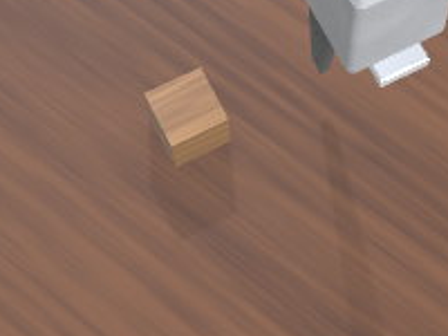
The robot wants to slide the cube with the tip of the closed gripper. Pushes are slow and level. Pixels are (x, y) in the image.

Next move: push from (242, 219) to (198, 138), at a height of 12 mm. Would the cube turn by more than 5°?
No
